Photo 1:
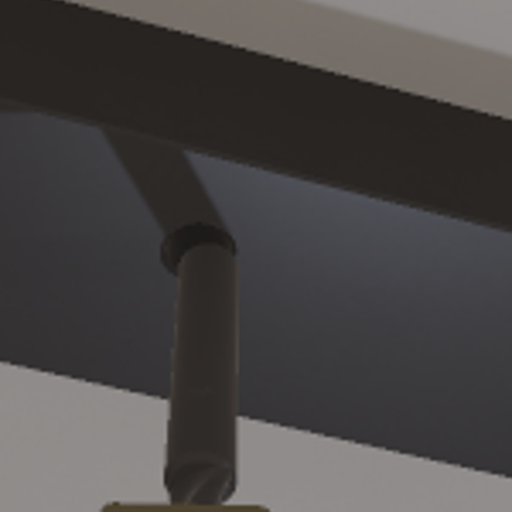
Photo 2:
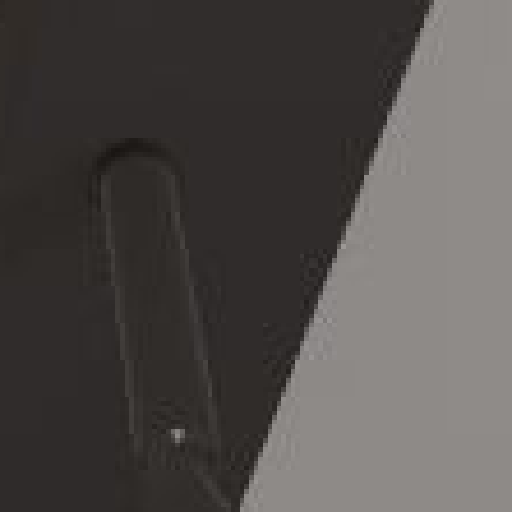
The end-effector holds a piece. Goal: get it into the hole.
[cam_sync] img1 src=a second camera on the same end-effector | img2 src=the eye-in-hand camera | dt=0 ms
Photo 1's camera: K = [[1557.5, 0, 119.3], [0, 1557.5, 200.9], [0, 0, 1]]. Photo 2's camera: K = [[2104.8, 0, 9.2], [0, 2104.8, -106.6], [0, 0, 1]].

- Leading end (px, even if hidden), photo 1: (209, 266)
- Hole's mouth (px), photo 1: (198, 252)
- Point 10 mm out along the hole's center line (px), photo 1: (201, 326)
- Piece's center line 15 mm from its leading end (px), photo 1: (204, 366)
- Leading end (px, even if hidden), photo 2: (136, 180)
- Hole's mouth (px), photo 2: (130, 176)
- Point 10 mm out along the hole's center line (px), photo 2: (160, 252)
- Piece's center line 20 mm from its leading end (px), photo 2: (164, 363)
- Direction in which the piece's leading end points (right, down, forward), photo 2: [-0.04, -0.46, 0.89]
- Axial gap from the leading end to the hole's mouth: 2.0 mm
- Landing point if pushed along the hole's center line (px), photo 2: (130, 165)
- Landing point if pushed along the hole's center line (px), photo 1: (208, 252)

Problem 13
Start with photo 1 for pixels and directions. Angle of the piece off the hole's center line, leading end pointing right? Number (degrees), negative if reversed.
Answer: 2.9

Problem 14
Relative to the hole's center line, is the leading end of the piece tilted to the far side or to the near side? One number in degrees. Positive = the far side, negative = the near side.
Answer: 6.9

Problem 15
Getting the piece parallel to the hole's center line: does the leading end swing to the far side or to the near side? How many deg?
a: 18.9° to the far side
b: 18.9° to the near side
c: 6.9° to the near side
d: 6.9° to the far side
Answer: c

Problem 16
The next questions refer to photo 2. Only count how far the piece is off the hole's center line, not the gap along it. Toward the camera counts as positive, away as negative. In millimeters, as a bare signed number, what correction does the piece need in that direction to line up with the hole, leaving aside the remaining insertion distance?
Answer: -0.8

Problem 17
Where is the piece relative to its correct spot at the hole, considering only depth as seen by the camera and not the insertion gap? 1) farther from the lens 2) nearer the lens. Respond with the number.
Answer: 2
